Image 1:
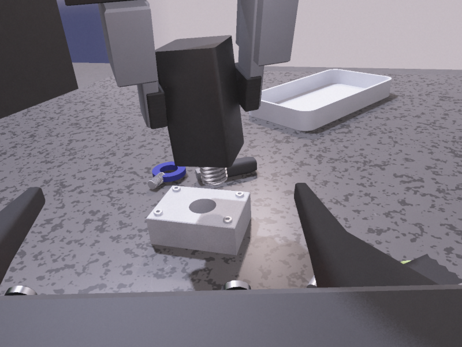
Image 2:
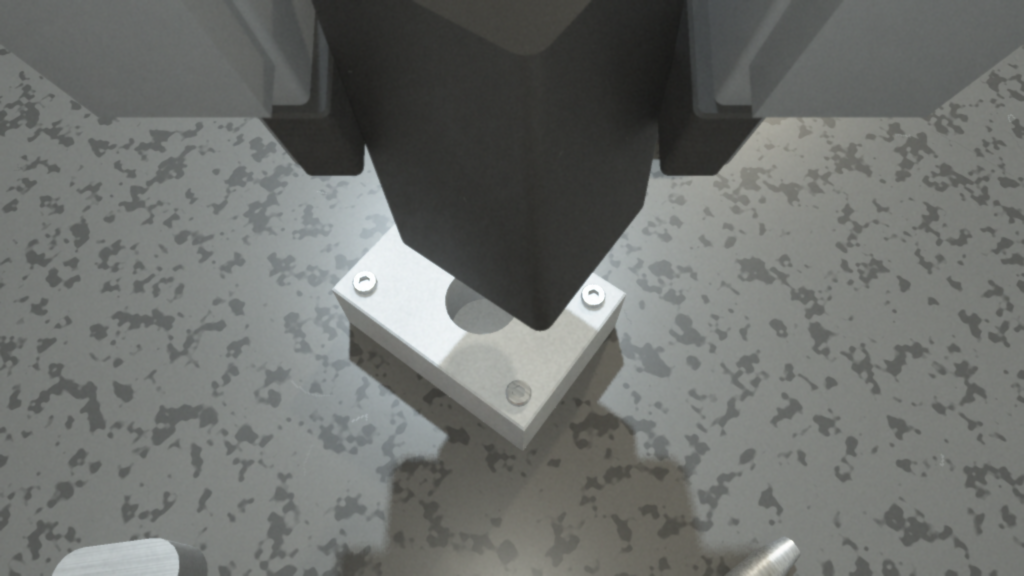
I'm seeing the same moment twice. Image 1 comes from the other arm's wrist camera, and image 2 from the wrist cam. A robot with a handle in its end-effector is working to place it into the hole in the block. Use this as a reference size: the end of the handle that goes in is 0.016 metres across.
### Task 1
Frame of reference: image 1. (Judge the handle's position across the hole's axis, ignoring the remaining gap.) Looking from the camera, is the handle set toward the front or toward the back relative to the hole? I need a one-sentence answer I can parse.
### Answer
It is set toward the back.
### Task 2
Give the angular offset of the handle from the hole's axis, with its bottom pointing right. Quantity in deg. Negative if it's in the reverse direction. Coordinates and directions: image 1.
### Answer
3
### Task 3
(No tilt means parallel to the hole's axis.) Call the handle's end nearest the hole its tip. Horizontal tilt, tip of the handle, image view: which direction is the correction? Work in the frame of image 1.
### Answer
Left
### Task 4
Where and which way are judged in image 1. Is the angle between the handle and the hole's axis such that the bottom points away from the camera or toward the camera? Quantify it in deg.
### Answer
away, 1°
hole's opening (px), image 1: (202, 205)
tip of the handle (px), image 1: (214, 179)
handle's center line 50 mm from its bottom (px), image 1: (202, 99)
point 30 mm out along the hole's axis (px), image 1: (197, 161)
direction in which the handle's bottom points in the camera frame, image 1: [0.11, 0.88, 0.47]
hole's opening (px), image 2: (482, 299)
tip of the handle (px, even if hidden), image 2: (526, 263)
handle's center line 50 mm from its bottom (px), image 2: (513, 95)
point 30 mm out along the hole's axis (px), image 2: (475, 231)
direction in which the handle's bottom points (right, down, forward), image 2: [0.05, 0.43, 0.90]
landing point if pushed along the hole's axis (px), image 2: (524, 295)
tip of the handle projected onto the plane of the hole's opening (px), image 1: (216, 201)
